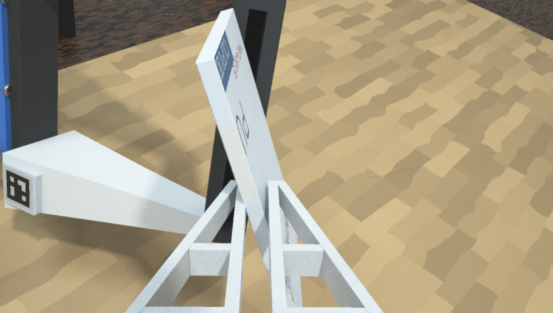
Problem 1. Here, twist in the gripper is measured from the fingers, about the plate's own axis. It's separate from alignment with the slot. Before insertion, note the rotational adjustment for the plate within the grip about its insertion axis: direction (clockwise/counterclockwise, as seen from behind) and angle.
Clockwise, 16°

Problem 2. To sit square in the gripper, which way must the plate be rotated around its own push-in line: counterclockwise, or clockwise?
It must be rotated clockwise, by 16 degrees.

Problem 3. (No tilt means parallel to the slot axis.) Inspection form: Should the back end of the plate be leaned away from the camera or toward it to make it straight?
The back end should be leaned 2° toward the camera.

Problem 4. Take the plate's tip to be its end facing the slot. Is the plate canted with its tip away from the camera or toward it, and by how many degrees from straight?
Tip toward the camera, 2°

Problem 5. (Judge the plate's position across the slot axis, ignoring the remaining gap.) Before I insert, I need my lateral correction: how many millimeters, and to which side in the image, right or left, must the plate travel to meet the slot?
6.3 mm, left

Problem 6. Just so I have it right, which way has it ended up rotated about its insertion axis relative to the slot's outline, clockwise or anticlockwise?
Anticlockwise

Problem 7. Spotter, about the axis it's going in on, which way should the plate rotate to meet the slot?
Clockwise

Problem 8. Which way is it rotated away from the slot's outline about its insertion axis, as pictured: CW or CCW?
CCW

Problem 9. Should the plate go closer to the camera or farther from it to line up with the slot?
Farther
